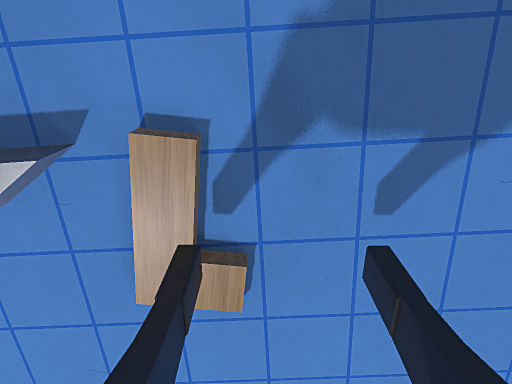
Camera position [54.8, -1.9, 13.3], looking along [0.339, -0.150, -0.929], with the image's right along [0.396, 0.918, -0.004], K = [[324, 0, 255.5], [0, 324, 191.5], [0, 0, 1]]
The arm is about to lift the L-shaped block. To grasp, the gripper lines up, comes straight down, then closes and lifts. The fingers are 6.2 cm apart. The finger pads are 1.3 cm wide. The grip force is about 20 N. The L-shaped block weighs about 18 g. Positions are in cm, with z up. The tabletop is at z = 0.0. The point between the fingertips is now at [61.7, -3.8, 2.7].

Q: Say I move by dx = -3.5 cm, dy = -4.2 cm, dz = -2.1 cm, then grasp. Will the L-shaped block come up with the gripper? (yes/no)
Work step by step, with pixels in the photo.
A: Open fingertips: [83, 201] and [229, 202]
Their height above the table: 0.6 cm
Way in: clear.
The fingers overlap it by 0.5 cm from their tips.
Width at the pads: 2.5 cm
Once gripped, the pads press on it head-on.
Weight: about 18 g
Center of mass: [179, 238], 1.8 cm horizontally from the middle of where it's gripped
The pads can hold that.
Answer: yes
